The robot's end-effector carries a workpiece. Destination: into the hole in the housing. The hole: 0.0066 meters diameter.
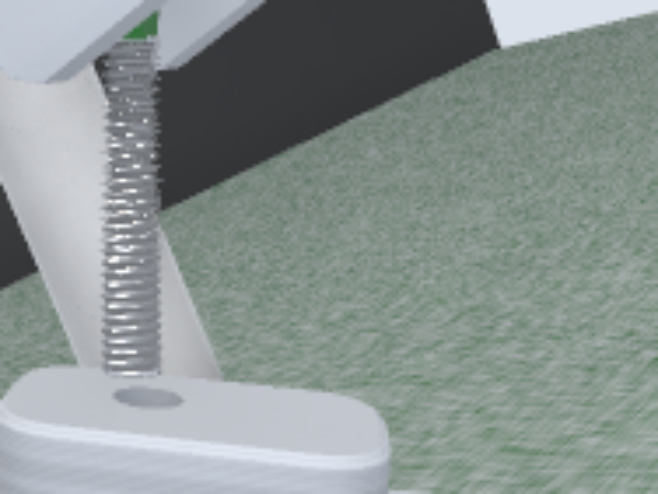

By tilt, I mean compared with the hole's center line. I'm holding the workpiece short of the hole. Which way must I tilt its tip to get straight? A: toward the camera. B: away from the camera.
B
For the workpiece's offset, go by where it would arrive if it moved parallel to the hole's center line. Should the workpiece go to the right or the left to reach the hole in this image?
The right
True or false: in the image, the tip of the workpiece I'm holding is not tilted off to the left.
True
